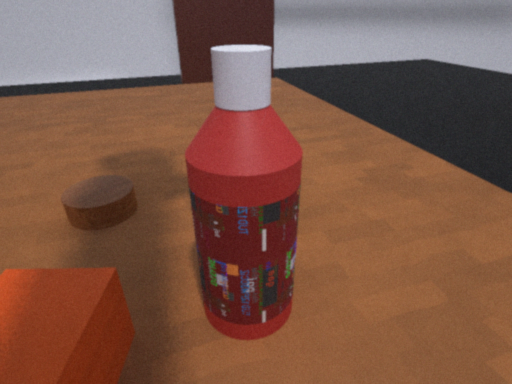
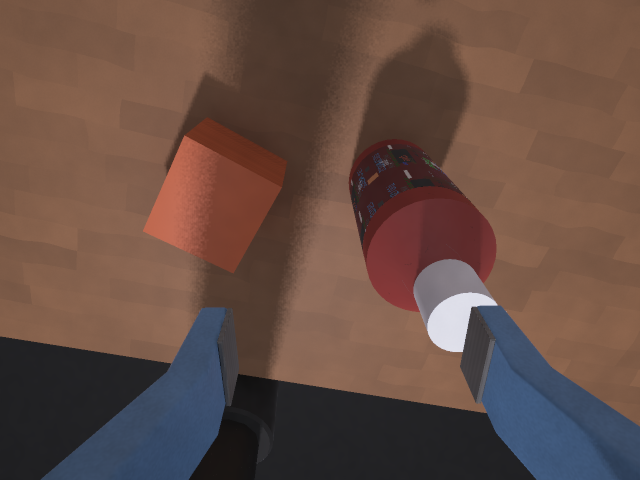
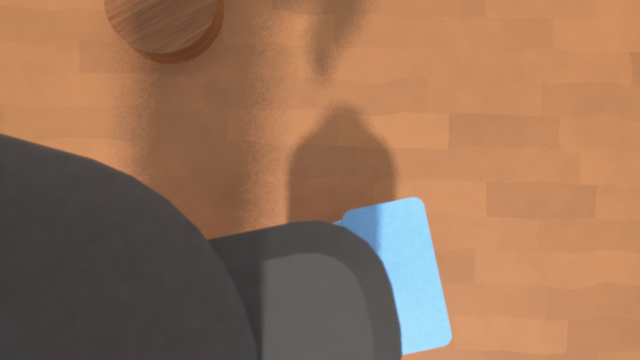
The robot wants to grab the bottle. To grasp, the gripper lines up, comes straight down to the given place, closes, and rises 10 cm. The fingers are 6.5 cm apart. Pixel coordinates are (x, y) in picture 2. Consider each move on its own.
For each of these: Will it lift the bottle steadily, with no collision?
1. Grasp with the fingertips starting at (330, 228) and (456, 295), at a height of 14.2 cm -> No
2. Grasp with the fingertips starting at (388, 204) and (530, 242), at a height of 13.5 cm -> No
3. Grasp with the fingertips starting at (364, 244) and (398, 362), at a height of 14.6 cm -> No
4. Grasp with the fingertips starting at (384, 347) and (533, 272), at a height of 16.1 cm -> Yes
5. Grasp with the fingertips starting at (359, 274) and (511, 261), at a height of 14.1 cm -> Yes
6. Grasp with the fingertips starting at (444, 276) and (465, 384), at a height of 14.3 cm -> No
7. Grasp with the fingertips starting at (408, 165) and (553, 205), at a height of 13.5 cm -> No
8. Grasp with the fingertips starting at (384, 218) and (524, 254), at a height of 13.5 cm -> No
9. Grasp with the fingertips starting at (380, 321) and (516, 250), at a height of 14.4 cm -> Yes
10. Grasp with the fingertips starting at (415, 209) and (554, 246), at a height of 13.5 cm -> No
